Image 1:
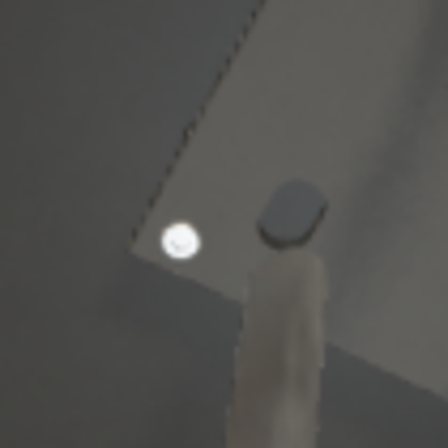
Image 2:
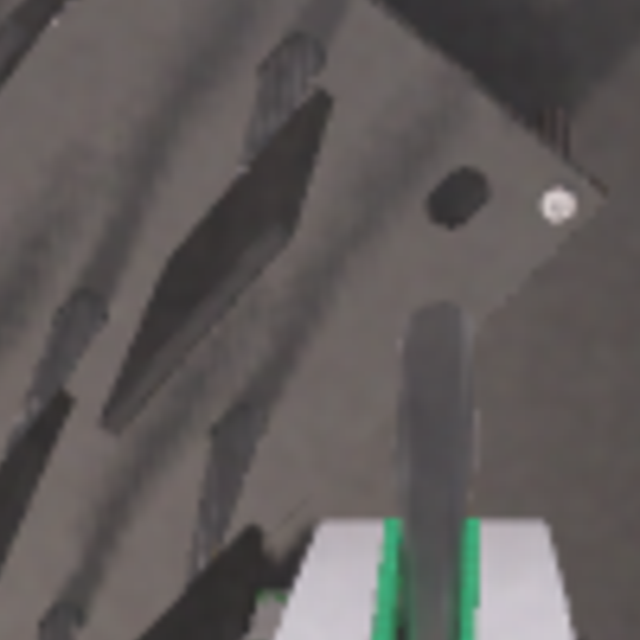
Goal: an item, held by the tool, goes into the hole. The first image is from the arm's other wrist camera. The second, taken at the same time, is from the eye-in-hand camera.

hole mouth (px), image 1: (291, 216)
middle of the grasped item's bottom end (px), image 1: (289, 263)
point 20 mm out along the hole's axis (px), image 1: (287, 285)
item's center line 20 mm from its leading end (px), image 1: (279, 351)
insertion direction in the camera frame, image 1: [0.00, -0.57, 0.82]
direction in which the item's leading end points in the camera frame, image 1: [0.02, -0.59, 0.80]
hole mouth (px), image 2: (457, 198)
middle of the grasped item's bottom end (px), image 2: (438, 314)
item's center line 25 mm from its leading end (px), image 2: (436, 403)
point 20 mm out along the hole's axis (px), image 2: (453, 256)
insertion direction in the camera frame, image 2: [0.00, -0.57, 0.82]
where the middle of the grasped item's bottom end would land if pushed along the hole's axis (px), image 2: (445, 234)
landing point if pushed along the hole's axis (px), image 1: (294, 173)
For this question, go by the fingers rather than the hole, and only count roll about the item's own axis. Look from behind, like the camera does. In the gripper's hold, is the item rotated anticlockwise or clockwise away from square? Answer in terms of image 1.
It's rotated anticlockwise by 12 degrees.
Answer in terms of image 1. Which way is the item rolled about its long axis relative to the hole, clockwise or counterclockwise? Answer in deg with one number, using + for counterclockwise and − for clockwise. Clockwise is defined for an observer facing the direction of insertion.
-36
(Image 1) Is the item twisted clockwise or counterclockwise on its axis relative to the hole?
clockwise
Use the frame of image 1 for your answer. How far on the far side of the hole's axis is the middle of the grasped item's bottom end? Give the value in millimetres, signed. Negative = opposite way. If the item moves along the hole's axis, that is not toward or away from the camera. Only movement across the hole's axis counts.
-6.2
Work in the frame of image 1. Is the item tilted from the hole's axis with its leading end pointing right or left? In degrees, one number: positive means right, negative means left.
1
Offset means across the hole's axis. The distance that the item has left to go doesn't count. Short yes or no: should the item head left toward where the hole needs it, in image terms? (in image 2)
No
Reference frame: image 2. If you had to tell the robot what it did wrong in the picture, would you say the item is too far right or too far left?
I'd say it's too far left.
